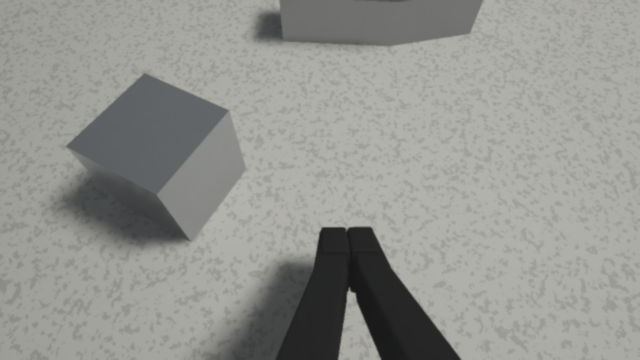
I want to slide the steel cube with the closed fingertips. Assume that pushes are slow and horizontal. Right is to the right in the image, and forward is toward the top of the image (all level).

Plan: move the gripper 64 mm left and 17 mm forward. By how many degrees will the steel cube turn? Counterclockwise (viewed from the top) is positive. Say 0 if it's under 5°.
-29

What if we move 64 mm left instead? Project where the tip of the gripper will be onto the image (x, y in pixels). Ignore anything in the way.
(153, 246)

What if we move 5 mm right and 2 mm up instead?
(362, 245)

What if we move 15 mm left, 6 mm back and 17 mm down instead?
(303, 279)

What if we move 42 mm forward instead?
(342, 144)

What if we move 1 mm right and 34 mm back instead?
(354, 357)
